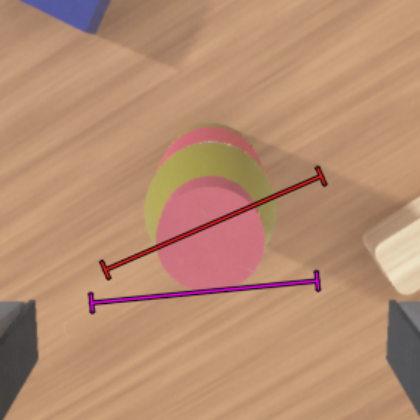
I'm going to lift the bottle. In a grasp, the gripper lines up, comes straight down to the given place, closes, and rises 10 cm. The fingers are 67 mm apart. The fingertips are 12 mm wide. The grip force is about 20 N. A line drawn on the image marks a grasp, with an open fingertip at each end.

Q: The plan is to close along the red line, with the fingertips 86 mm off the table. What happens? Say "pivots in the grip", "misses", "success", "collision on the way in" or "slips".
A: success
